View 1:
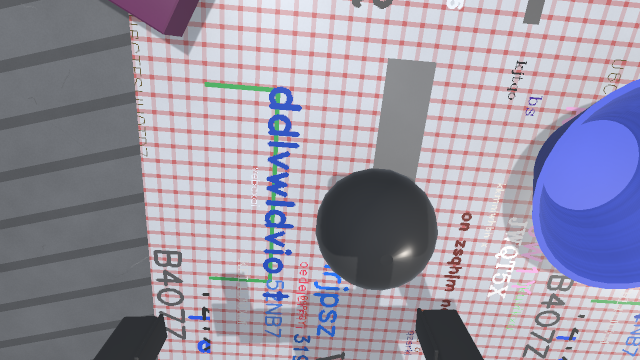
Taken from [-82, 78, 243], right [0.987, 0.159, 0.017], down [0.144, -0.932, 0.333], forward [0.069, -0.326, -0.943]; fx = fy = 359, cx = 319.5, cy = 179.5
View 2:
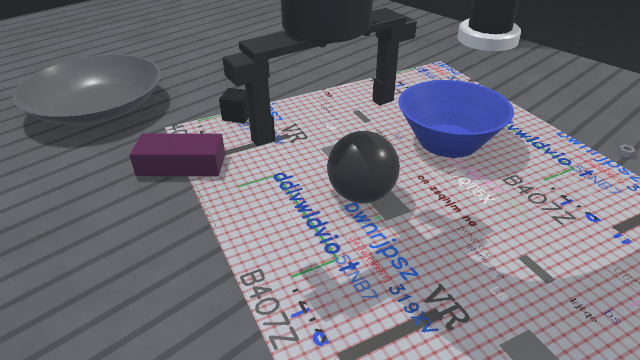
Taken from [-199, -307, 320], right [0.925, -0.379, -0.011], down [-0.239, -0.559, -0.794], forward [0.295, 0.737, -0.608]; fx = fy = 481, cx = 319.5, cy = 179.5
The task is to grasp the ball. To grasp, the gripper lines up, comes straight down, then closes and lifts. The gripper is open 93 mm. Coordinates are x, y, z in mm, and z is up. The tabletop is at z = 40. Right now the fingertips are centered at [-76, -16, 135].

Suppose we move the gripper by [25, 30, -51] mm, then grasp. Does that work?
No.
